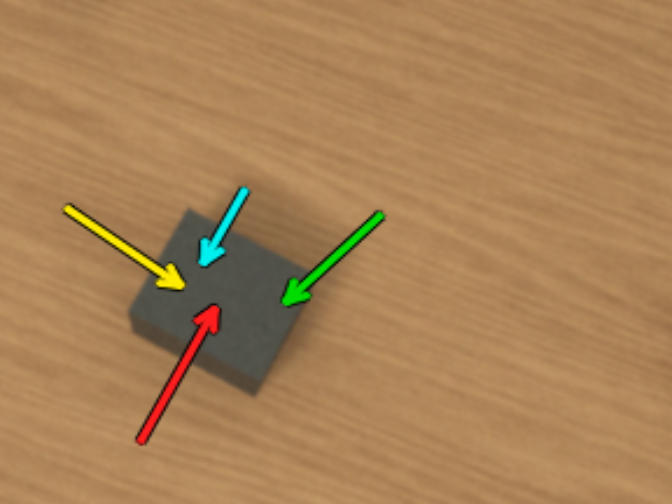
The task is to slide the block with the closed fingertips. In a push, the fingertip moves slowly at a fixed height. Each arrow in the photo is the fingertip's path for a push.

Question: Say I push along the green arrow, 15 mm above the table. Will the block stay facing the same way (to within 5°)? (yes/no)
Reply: no
